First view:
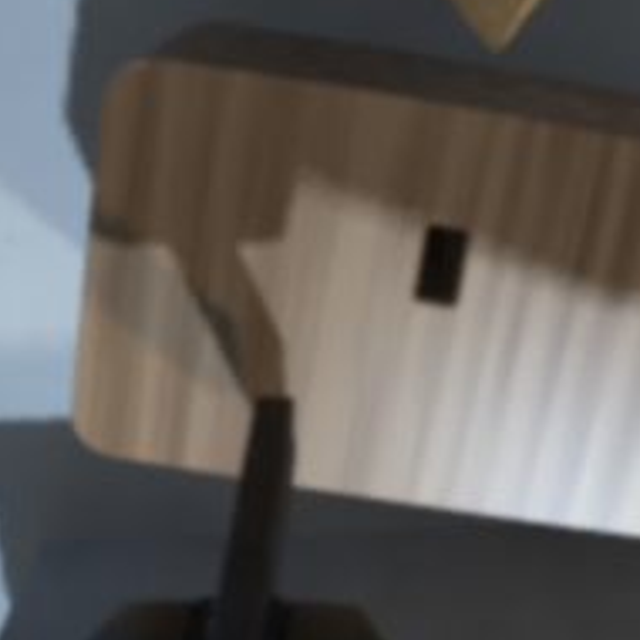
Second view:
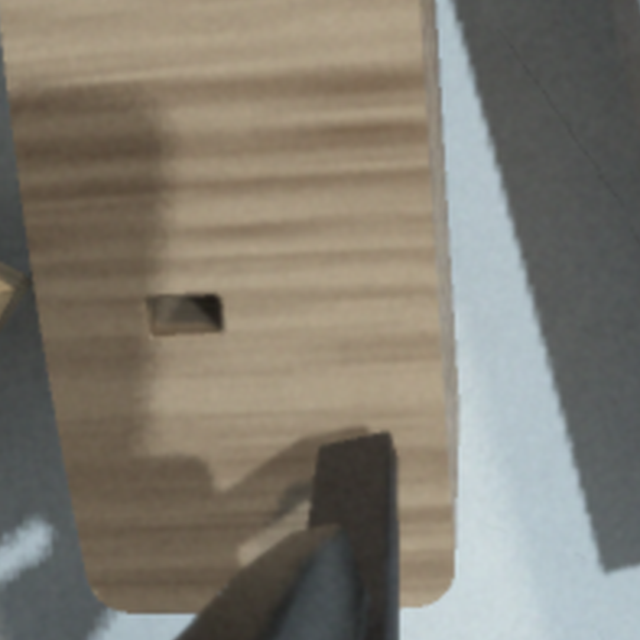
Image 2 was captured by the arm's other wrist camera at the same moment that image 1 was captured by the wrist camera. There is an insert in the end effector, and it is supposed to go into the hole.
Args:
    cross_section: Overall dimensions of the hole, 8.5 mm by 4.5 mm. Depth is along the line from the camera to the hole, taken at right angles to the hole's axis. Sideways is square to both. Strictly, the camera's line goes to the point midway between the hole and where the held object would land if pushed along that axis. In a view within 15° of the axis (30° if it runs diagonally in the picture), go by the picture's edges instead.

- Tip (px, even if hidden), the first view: (276, 428)
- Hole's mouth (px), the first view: (441, 265)
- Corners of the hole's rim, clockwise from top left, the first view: (427, 223), (469, 230), (454, 306), (413, 299)
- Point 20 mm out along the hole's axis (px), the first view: (452, 323)
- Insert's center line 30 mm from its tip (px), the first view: (250, 584)
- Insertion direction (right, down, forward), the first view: [0.00, -0.34, 0.94]
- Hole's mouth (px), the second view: (183, 316)
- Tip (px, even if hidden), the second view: (358, 453)
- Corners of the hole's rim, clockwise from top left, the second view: (144, 299), (218, 295), (222, 334), (149, 337)
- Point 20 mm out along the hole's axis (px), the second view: (138, 379)
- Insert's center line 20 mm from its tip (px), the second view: (352, 538)
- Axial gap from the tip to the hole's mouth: 6.3 mm
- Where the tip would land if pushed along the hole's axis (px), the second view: (363, 431)
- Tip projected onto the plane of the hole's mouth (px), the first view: (279, 406)
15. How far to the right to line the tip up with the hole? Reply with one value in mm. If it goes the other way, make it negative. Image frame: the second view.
-23.5
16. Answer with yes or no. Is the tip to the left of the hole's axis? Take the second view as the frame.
No
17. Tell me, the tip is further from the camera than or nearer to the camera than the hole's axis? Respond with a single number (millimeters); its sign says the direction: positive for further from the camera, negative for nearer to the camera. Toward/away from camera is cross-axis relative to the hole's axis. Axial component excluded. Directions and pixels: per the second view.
4.1
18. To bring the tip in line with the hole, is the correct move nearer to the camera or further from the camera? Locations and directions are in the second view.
Nearer
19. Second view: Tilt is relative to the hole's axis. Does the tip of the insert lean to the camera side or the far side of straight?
It leans to the far side, by 2°.
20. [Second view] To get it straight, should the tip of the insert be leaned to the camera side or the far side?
Lean it 2° to the camera side.
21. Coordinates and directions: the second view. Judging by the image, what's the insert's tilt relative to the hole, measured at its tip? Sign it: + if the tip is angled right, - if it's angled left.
-3°
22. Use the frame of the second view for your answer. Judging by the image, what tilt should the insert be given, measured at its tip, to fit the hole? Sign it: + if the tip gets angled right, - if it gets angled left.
3°
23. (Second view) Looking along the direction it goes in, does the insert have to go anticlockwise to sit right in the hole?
No
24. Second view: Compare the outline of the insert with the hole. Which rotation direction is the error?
Counterclockwise
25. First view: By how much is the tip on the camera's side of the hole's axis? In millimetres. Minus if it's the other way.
-16.7
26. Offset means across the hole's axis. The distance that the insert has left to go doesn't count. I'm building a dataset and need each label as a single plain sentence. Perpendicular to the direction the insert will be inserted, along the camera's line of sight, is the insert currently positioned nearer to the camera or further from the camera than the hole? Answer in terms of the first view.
It is positioned further from the camera.
